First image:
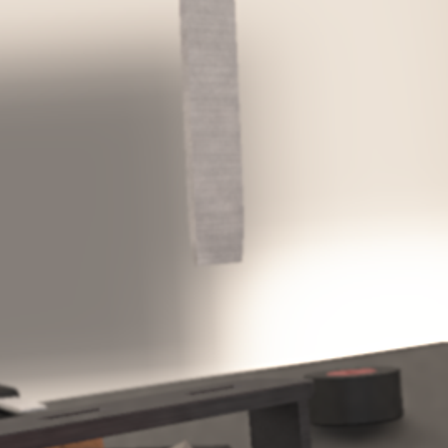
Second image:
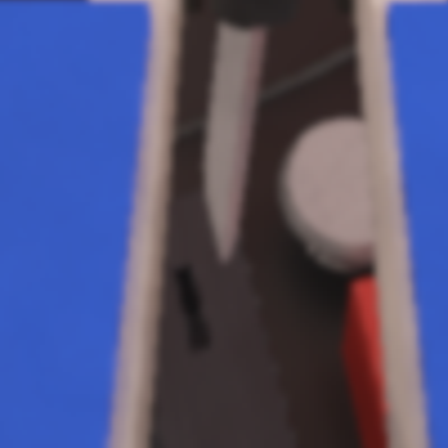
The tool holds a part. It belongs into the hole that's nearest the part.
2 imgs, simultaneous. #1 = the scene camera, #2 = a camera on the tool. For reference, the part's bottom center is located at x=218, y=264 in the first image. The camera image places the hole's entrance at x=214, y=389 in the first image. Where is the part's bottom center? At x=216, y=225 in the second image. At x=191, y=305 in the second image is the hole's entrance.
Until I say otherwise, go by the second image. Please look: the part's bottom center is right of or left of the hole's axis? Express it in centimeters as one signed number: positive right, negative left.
0.43
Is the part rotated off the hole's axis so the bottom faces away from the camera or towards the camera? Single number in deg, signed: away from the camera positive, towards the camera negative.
-0.9
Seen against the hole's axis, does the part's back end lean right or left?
right
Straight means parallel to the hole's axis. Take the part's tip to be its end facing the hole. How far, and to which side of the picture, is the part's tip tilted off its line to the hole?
3.2° to the left
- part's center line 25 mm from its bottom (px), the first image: x=213, y=142
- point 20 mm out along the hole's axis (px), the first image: x=206, y=294
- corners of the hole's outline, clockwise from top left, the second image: x=174, y=268, x=191, y=263, x=210, y=345, x=192, y=350
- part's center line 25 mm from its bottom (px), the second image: x=227, y=141
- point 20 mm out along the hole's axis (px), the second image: x=192, y=249
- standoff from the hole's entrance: 2.61 cm
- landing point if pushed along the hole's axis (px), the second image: x=214, y=299
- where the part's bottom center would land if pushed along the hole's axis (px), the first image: x=229, y=390
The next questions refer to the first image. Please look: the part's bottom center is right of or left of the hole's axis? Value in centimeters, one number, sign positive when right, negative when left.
0.30
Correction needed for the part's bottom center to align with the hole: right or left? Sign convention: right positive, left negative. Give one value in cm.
-0.30
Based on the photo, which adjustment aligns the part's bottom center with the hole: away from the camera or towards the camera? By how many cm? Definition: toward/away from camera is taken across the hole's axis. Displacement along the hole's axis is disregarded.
0.32 cm away
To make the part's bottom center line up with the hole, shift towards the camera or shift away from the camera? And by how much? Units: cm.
0.32 cm away
